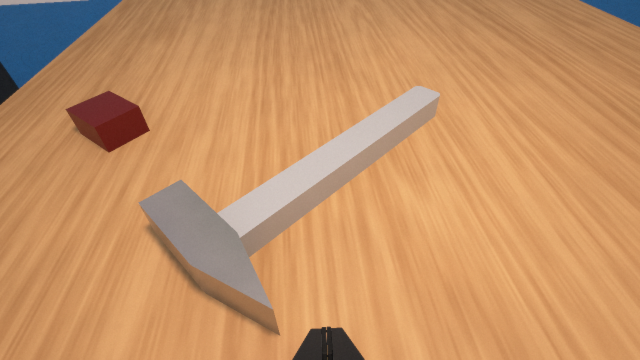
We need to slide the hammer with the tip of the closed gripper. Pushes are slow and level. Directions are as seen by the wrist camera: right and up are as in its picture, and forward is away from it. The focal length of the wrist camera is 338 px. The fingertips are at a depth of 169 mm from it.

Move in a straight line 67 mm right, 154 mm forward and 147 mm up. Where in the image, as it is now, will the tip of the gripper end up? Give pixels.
(393, 108)

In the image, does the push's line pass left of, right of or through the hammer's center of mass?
Right of it

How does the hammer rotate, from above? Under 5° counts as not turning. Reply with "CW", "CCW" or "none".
CCW

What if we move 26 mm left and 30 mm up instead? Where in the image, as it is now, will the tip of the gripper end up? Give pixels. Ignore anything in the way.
(274, 275)

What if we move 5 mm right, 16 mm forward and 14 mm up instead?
(334, 297)
